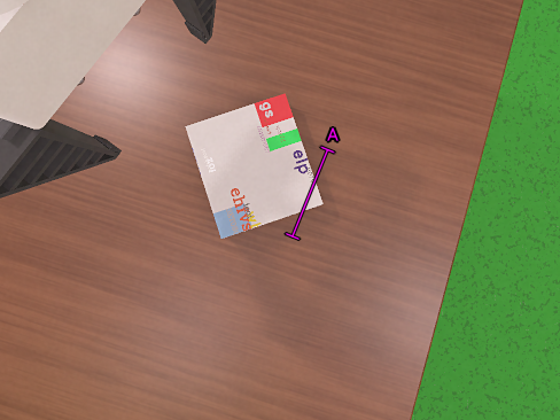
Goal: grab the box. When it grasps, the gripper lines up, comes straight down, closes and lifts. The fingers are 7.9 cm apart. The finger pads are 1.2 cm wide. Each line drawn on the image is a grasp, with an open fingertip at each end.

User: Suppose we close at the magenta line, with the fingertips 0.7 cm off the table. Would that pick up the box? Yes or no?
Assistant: No
